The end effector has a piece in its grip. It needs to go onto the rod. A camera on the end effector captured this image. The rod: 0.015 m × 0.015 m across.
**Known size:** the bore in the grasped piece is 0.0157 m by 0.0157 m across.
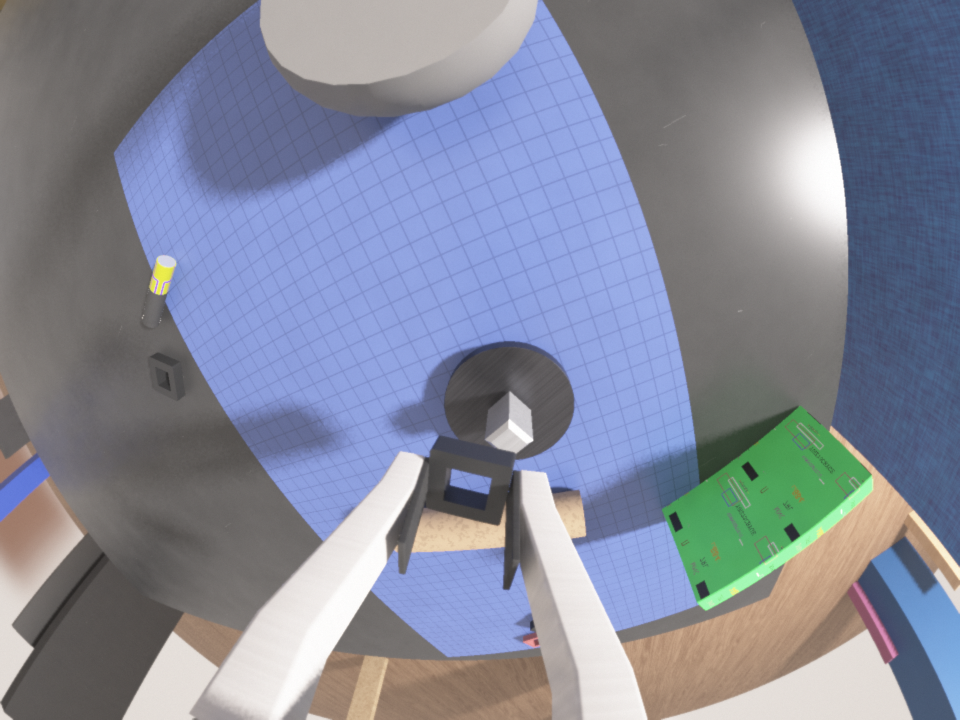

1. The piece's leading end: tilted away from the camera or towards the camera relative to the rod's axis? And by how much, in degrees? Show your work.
Leading end at (472, 474)
10 mm back along its center line: (465, 491)
If it were straight, that would be at (469, 492)
The difference has a component of 0.7 px towards the camera
At about 2.06 px/mm, that's 0.7 / 2.06 = 0.3 mm
Its back end leans asin(0.3 / 10) = 2° that way, so its leading end points away from the camera
Final answer: Away, 2°
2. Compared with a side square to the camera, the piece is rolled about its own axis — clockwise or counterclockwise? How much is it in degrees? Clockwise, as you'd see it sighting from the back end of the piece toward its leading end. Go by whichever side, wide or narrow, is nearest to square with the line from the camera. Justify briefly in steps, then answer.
Across its leading end, its midline runs from (435, 465) to (510, 482)
Square to the camera, that would run from (436, 460) to (508, 487)
So it's rolled about 9° counterclockwise
Final answer: Counterclockwise, 9°
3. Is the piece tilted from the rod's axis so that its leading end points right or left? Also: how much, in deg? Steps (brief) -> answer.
Leading end at (472, 474)
10 mm back along its center line: (465, 491)
If it were straight, that would be at (469, 492)
The difference has a component of 3.7 px left
At about 2.88 px/mm, that's 3.7 / 2.88 = 1.3 mm
Its back end leans asin(1.3 / 10) = 7° that way, so its leading end points right
Final answer: Right, 7°
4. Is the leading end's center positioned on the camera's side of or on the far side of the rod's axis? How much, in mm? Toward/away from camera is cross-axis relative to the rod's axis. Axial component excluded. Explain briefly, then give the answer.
Leading end at (472, 474), rod at (508, 442)
Gap along the axis ≈ 27.4 mm
Pushed straight on, it lands at (478, 433)
Its miss has a component of 6.8 px towards the camera
Scale that way ≈ 1.89 px/mm
Offset = 6.8 / 1.89 = 3.6 mm
Final answer: Camera's side, 3.6 mm
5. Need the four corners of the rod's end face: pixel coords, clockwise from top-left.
(490, 442), (509, 427), (526, 442), (508, 456)
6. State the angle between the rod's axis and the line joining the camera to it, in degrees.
35°
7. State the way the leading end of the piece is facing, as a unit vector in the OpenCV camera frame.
[0.20, -0.34, 0.92]
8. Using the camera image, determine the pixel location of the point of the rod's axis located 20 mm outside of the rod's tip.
(508, 472)
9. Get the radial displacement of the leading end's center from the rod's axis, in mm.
13.9 mm
